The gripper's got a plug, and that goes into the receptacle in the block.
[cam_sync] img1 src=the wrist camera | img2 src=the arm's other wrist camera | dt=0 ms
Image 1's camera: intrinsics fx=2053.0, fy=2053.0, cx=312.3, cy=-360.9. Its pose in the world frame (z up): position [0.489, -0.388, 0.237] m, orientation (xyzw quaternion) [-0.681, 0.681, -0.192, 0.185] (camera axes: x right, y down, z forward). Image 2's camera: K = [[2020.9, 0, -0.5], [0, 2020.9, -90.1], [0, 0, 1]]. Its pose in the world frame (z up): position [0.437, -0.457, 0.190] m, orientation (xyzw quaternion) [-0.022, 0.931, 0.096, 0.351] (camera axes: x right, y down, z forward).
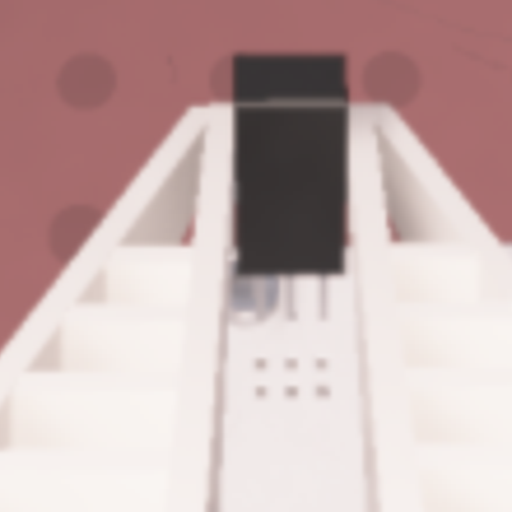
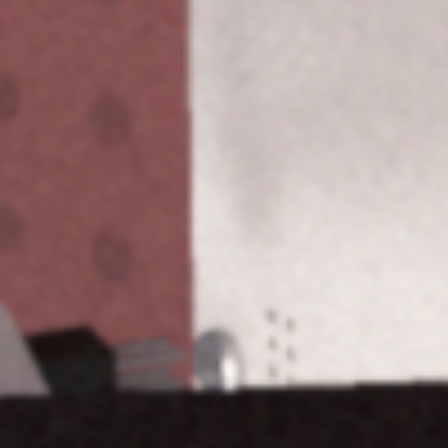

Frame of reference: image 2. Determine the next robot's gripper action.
Swing the plug's rear end 5 degrees down in the image and 11 degrees toward the camera, pivoting on its tip. Then guide it straight in.
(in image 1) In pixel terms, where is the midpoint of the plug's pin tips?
(291, 306)
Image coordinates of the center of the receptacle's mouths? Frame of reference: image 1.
(292, 376)
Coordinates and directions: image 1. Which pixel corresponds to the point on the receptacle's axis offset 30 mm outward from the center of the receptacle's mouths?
(291, 154)
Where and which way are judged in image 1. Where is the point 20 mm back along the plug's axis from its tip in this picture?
(290, 111)
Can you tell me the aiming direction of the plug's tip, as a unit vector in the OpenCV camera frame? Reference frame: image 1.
[0.00, 0.89, 0.46]
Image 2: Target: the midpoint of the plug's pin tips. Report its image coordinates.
(175, 377)
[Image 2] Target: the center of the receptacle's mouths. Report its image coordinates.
(279, 348)
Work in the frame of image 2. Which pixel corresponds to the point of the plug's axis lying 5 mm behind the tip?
(116, 387)
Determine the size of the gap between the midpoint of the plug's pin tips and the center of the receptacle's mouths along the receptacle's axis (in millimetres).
10.4 mm
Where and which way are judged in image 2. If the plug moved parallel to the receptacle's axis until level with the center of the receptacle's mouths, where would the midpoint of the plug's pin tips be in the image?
(279, 348)
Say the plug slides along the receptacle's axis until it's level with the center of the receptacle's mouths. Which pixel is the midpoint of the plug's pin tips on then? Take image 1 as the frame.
(292, 377)
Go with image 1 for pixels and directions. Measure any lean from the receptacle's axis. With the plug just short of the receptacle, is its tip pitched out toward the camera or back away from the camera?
Out toward the camera
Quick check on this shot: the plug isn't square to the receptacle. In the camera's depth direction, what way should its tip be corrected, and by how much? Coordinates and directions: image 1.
Away from the camera, 12°
